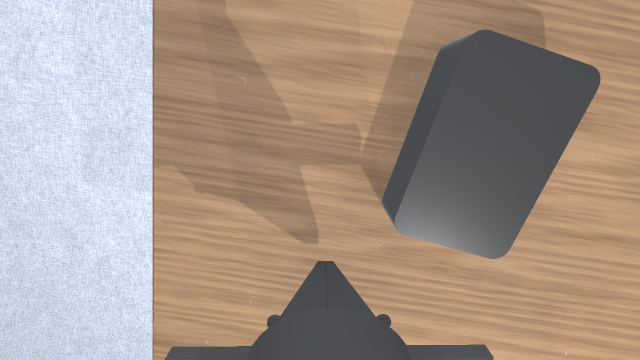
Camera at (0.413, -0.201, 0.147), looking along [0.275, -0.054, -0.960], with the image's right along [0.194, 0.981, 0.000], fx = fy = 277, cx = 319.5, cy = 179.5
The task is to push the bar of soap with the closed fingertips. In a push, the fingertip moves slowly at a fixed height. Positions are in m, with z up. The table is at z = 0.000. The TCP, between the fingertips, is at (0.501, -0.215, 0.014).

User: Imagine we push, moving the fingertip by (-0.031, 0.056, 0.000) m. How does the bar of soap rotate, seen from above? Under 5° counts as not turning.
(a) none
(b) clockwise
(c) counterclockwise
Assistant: a
